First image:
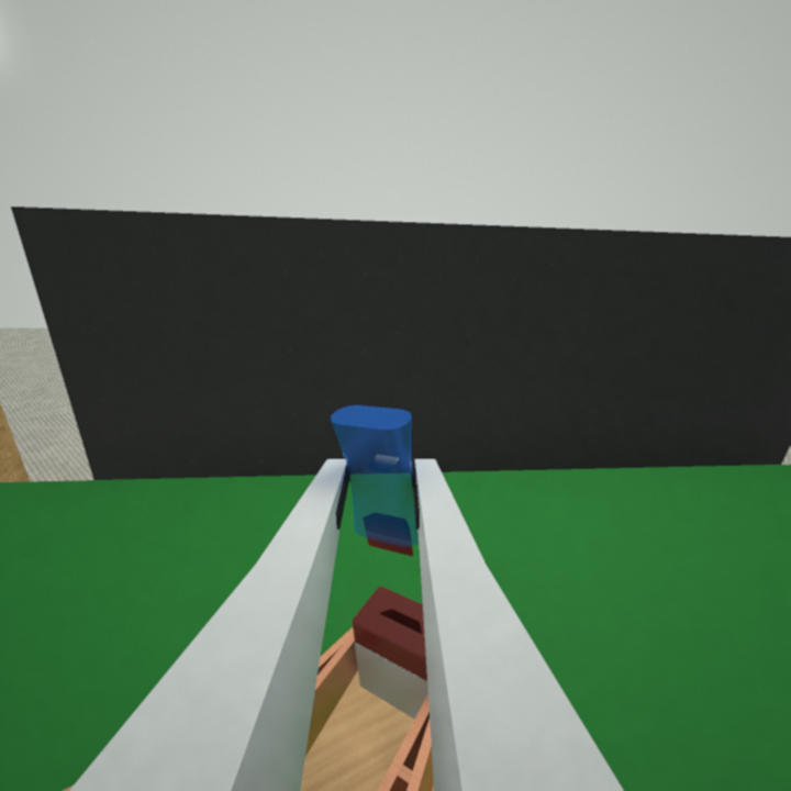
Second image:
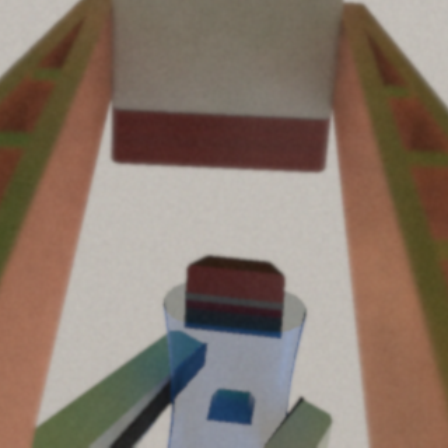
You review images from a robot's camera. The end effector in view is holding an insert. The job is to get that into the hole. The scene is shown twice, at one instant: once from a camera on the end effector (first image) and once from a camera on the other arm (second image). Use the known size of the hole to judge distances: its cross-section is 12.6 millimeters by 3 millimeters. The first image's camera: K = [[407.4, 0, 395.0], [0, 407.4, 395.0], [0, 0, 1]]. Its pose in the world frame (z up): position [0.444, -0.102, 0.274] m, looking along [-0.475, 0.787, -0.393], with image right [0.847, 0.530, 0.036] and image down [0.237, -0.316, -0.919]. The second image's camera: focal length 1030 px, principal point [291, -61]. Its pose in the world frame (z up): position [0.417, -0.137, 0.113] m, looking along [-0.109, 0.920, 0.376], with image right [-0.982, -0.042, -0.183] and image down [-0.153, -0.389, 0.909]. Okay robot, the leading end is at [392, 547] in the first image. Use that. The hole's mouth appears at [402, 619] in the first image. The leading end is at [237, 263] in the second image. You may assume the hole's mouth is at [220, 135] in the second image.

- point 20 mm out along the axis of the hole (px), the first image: [398, 556]
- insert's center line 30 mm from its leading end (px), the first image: [375, 445]
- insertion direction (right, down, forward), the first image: [0.06, 0.94, 0.34]
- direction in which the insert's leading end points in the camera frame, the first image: [0.12, 0.90, 0.42]
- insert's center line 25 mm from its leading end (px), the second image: [228, 430]
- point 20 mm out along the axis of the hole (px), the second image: [212, 273]
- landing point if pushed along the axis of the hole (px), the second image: [247, 126]
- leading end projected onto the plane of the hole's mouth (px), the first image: [396, 608]

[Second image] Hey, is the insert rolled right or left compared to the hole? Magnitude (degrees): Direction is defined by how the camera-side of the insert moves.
left, 7.2°

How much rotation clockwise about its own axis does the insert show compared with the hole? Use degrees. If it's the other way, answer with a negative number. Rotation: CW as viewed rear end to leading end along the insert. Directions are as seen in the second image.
-7.2

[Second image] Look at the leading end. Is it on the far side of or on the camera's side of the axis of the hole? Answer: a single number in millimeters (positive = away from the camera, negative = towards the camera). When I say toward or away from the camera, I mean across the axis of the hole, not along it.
2.1

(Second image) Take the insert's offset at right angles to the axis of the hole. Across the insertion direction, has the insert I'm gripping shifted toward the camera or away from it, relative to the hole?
It has shifted away from the camera.

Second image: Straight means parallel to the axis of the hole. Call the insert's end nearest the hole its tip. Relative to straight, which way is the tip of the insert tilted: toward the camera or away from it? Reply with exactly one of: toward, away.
away
